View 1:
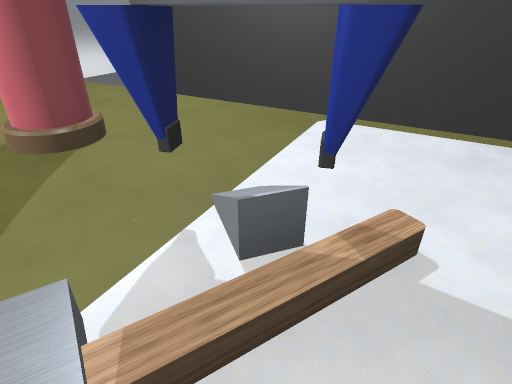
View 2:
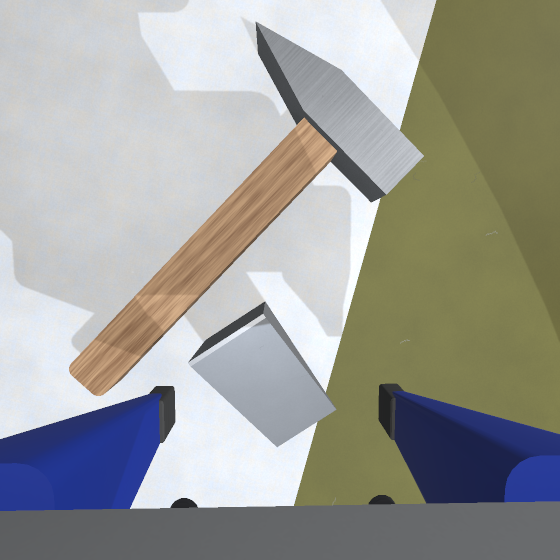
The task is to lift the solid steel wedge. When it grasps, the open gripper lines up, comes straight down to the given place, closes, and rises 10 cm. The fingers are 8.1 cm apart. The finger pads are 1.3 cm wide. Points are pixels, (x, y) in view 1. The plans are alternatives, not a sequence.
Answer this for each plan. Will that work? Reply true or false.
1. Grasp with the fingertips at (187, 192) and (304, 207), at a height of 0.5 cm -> false
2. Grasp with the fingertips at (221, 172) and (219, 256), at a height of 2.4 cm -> false
